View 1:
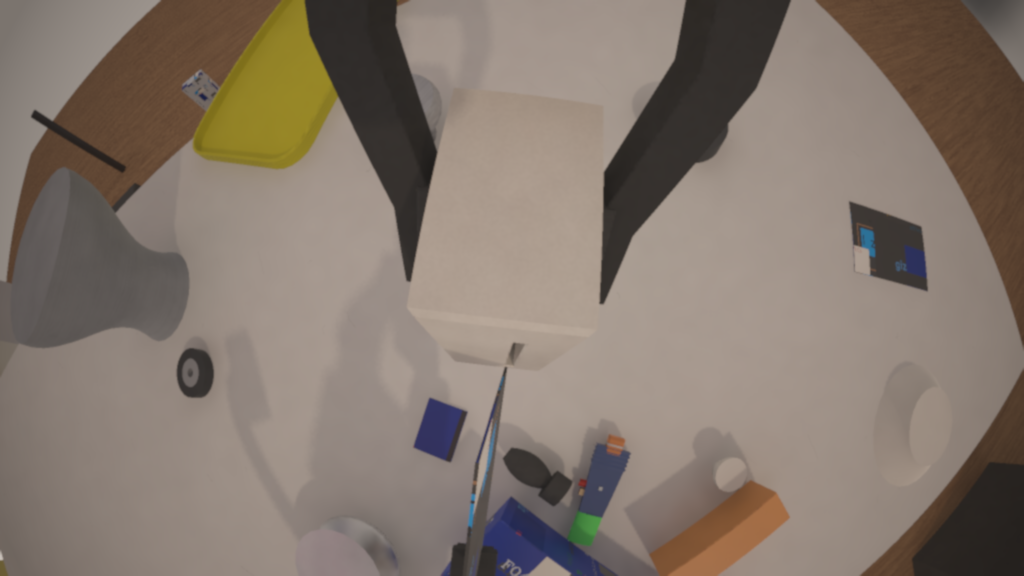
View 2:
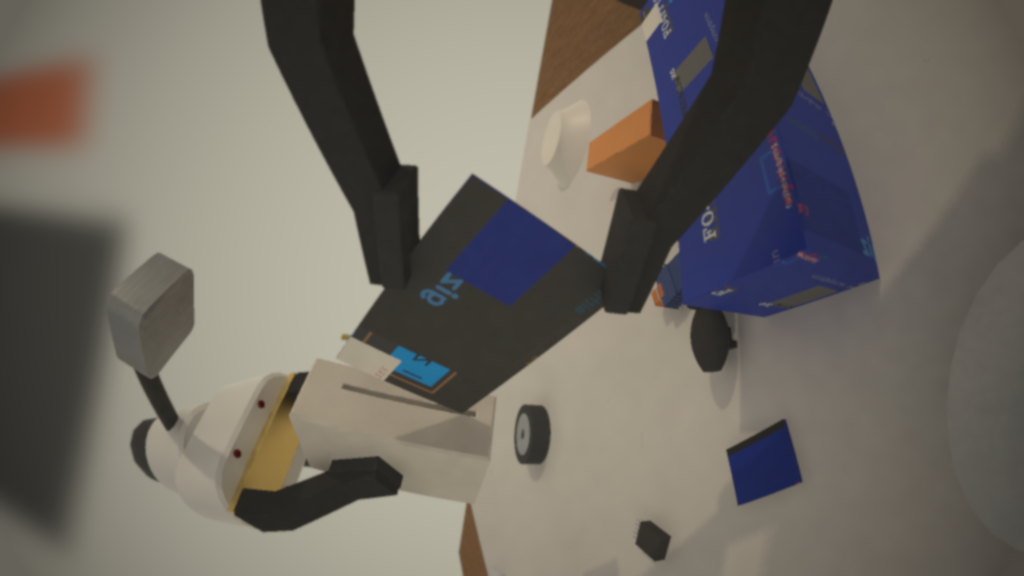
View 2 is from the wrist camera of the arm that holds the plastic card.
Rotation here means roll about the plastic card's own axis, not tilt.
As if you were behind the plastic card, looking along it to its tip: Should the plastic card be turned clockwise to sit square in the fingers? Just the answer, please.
yes
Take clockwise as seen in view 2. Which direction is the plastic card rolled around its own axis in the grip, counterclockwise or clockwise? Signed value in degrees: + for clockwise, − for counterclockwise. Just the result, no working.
-5
